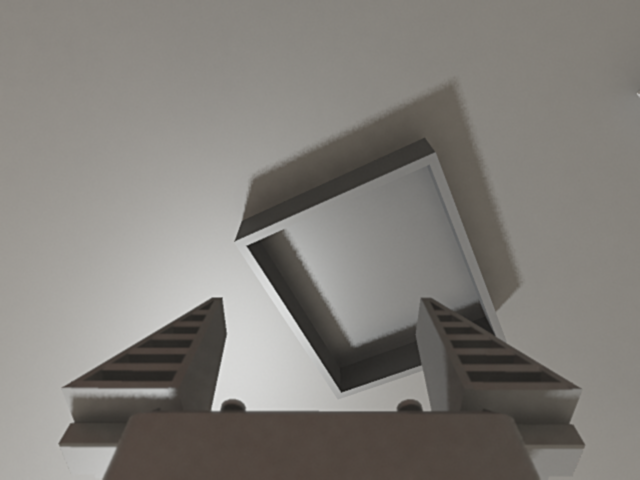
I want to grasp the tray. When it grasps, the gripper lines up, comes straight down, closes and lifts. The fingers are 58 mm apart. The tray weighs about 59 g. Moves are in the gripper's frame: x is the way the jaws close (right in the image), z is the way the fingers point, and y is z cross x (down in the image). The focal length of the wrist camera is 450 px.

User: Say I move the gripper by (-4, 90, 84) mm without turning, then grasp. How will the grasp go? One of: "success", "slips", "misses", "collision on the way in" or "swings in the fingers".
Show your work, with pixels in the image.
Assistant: Open fingertips: (262, 350) and (365, 350)
Their height above the table: 14 mm
Way in: clear.
The fingers overlap it by 9 mm from their tips.
Width at the pads: 11 mm
Once gripped, the pads press on it head-on.
Weight: about 59 g
Center of mass: (375, 278), 54 mm horizontally from the middle of where it's gripped
The pads can hold that.
Answer: success
